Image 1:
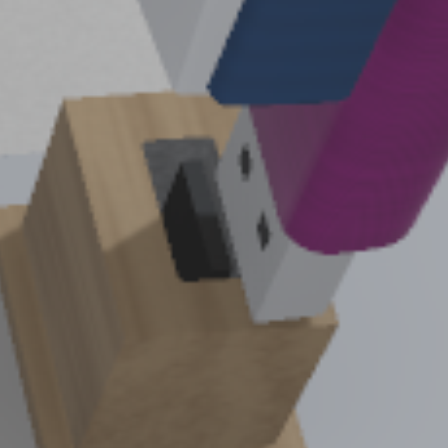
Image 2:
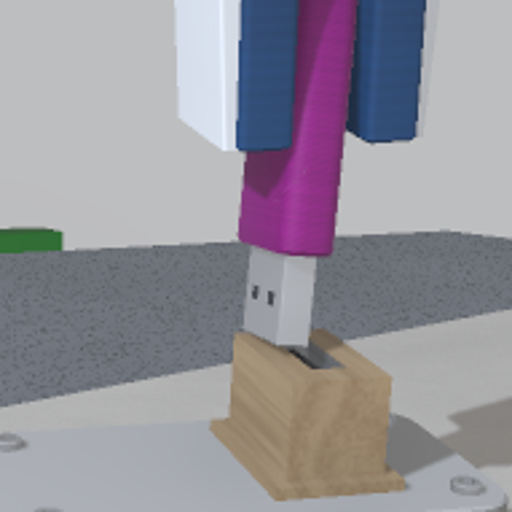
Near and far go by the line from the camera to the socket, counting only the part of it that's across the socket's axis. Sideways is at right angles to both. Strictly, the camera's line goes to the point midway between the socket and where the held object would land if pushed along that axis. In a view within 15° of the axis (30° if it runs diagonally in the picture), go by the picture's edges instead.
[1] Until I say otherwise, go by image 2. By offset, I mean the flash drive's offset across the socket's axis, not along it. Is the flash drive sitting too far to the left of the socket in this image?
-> Yes
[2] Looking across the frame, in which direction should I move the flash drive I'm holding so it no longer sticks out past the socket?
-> To the right.
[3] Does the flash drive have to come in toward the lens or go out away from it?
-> in
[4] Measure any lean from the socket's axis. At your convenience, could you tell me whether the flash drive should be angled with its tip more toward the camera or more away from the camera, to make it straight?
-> Away
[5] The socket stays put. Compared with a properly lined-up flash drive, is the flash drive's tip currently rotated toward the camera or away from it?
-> The tip is rotated 8° toward the camera.
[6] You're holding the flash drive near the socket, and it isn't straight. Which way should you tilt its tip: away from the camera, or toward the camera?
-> away
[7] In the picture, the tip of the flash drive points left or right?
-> left
